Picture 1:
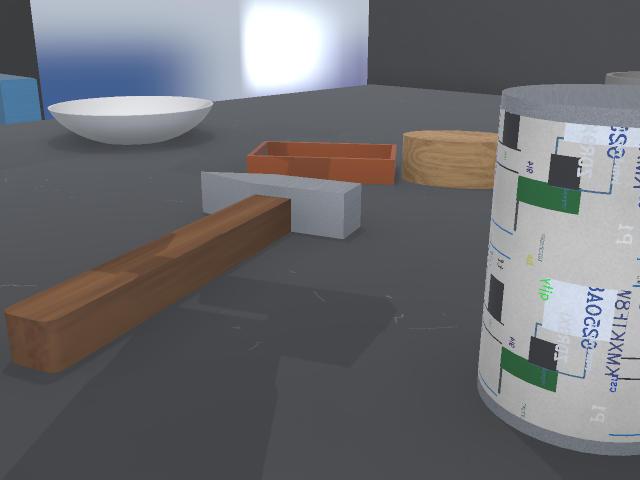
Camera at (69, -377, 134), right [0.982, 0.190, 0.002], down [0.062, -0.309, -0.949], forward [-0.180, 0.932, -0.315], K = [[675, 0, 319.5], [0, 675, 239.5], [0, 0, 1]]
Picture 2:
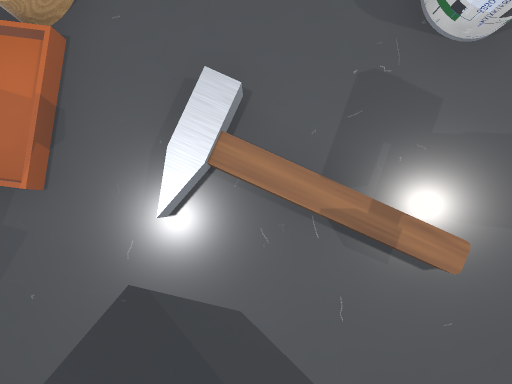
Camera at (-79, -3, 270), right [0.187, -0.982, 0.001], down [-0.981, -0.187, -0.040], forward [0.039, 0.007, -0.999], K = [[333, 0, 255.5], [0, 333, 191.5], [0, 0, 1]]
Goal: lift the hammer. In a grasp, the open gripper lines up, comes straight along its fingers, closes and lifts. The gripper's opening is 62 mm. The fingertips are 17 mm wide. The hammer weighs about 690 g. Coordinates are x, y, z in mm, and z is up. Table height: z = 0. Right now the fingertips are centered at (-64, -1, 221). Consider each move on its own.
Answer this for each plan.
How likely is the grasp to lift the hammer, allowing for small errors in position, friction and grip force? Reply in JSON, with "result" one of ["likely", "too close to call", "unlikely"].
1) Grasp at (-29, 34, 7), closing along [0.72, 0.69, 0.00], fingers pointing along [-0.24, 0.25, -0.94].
{"result": "unlikely"}
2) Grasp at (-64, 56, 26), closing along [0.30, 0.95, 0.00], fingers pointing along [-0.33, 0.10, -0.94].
{"result": "too close to call"}
